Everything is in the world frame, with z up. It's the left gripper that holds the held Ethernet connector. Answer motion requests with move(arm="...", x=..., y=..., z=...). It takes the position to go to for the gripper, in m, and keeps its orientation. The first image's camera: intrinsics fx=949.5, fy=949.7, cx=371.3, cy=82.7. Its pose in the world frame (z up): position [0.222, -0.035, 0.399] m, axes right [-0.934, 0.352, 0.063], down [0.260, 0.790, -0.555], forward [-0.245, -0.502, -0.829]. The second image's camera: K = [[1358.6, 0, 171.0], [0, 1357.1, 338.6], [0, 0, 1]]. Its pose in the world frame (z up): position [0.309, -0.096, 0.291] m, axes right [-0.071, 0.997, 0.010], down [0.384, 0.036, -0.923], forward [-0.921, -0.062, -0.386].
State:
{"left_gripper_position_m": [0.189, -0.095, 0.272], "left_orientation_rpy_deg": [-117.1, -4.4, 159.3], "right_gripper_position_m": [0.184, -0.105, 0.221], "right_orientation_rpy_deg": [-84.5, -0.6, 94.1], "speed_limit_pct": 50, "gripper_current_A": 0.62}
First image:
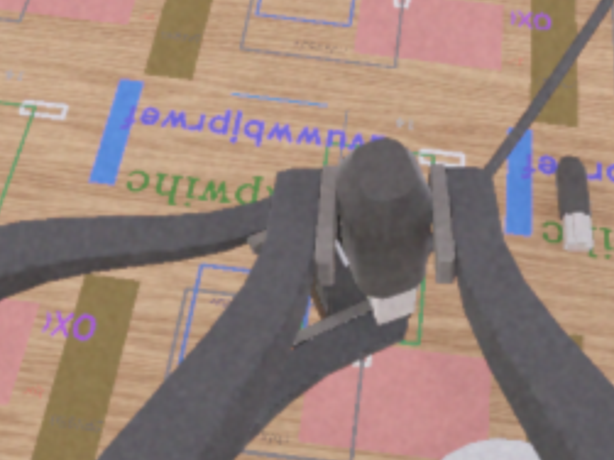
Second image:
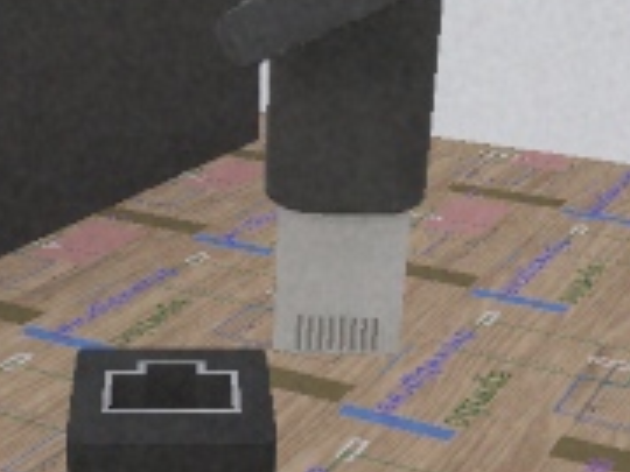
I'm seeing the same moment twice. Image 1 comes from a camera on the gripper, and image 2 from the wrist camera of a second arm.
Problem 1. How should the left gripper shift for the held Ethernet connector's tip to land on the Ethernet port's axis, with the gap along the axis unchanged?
move(arm="left", x=0.190, y=-0.111, z=0.272)
